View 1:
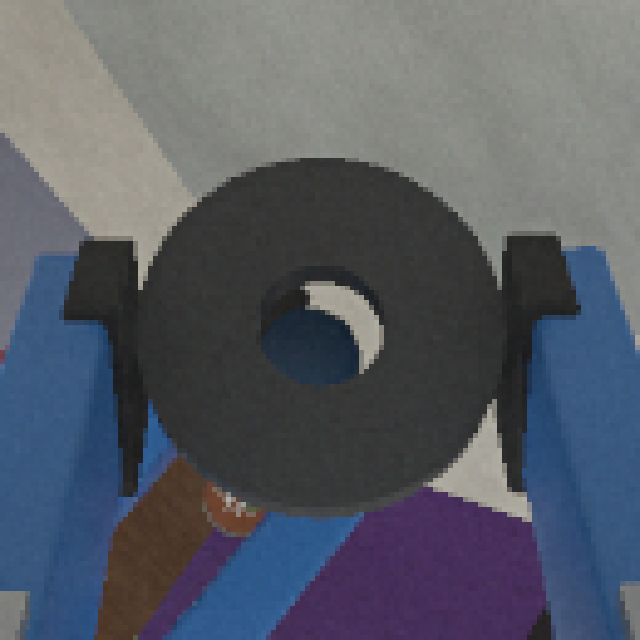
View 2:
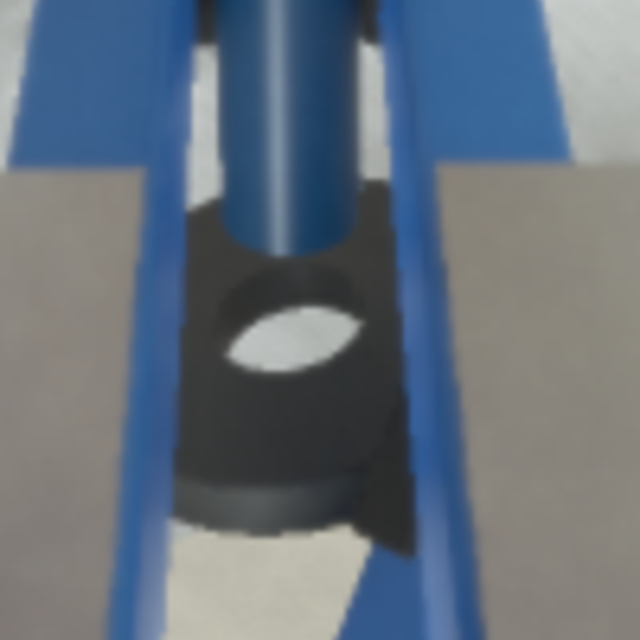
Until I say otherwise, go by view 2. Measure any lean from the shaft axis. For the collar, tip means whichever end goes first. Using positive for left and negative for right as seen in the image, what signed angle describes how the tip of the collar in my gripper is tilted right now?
9.0°
